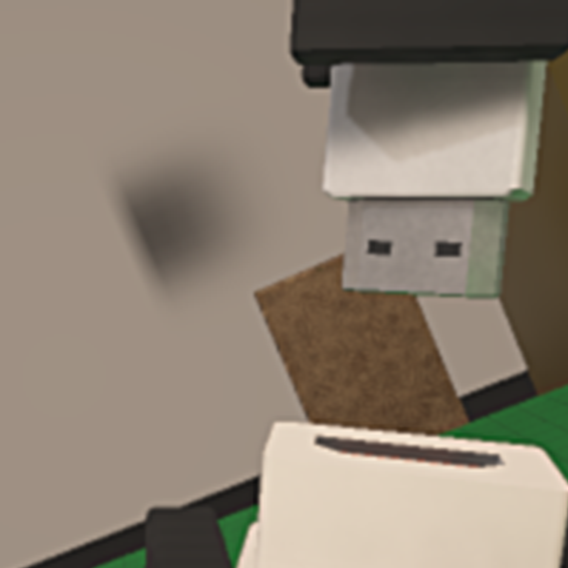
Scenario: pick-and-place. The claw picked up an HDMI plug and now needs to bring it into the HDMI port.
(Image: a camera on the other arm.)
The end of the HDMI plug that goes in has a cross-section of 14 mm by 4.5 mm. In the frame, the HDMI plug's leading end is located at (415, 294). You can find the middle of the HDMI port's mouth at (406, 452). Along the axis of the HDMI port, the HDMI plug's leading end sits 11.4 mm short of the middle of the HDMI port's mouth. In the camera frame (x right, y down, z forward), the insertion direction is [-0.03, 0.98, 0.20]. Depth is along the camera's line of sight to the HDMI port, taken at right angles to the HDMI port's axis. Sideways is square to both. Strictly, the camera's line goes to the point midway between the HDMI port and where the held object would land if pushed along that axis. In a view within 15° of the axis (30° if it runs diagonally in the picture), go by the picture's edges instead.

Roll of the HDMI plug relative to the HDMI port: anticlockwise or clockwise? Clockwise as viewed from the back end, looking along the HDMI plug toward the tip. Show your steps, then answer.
Across its tip, its midline runs from (343, 290) to (495, 298)
Matched to the HDMI port, that would run from (339, 290) to (495, 298)
So it's rolled about 18° clockwise
=> Clockwise
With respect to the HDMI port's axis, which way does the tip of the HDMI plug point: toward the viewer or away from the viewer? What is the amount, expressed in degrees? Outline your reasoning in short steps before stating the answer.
Tip at (415, 294)
20 mm back along its center line: (434, 78)
If it were straight, that would be at (439, 75)
The difference has a component of 2.0 px away from the viewer
At about 1.37 px/mm, that's 2.0 / 1.37 = 1.5 mm
Its back end leans asin(1.5 / 20) = 4° that way, so its tip points toward the viewer
=> Toward, 4°
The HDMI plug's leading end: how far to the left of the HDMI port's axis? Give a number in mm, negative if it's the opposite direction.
0.7
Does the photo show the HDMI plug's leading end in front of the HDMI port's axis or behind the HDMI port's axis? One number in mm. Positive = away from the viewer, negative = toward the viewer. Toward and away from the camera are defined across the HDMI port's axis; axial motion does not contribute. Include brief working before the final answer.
Tip at (415, 294), HDMI port at (406, 452)
Gap along the axis ≈ 11.4 mm
Pushed straight in, it lands at (402, 410)
Its miss has a component of 41.1 px away from the viewer
Scale that way ≈ 2.57 px/mm
Offset = 41.1 / 2.57 = 16.0 mm
=> 16.0
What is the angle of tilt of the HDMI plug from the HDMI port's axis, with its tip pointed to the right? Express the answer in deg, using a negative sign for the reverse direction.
1
